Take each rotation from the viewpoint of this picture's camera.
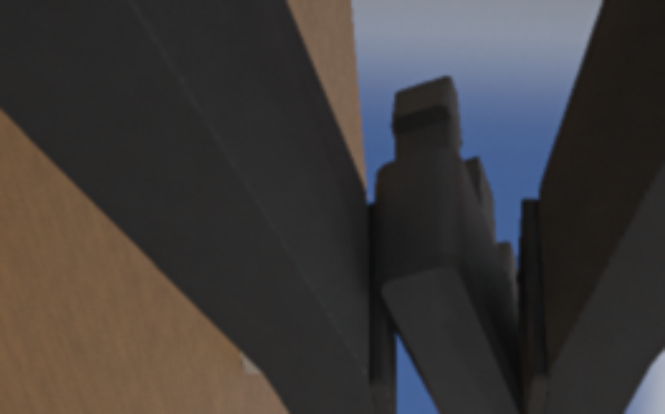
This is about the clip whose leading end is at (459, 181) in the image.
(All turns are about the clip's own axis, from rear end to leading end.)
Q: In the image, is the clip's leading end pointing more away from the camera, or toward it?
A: Away

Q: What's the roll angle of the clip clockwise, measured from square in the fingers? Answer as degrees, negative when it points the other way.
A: -17
